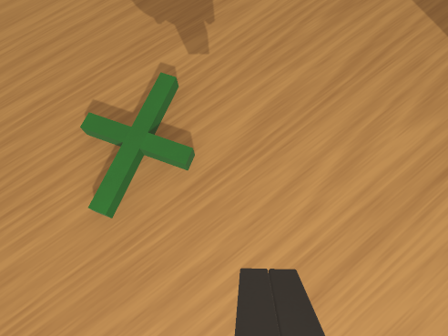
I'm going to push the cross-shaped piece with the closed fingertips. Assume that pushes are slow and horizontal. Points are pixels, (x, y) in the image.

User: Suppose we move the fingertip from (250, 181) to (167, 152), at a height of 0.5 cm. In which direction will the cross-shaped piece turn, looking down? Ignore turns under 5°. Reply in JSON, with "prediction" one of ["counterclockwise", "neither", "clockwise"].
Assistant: {"prediction": "neither"}

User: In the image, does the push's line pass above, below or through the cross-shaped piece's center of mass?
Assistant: Through it

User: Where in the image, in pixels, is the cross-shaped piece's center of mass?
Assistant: (137, 141)

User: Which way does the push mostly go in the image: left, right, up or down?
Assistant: left
